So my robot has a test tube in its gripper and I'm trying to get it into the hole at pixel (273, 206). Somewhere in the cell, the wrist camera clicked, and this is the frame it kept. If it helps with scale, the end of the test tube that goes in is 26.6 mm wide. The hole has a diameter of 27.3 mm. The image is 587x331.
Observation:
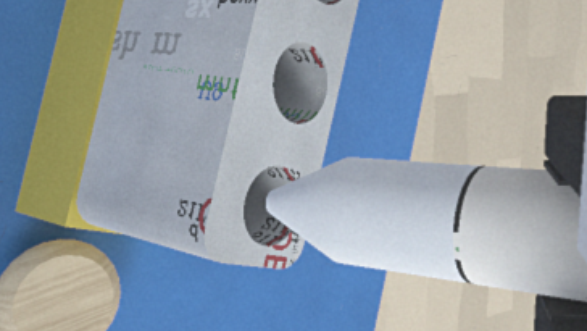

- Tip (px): (274, 202)
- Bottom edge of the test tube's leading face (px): (272, 214)
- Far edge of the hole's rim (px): (299, 211)
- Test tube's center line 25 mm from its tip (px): (351, 210)
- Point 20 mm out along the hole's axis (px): (319, 216)
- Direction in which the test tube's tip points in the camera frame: [-0.87, -0.09, 0.48]
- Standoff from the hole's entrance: 31.7 mm
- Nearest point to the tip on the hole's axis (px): (348, 222)
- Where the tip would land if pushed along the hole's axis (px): (194, 184)
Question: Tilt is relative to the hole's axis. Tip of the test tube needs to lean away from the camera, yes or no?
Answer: Yes
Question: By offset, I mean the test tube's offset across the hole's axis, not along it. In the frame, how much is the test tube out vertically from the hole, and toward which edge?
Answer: 1.1 mm, toward the top edge
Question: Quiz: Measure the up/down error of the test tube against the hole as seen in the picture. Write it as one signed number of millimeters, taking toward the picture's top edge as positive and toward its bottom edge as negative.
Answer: +1.1 mm
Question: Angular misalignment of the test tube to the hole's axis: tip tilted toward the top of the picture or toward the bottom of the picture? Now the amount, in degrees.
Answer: 4.6° down
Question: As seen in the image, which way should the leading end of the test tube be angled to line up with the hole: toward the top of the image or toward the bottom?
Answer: top
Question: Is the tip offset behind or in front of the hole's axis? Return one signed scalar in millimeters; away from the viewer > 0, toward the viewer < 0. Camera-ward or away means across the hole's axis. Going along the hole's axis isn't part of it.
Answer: -34.7
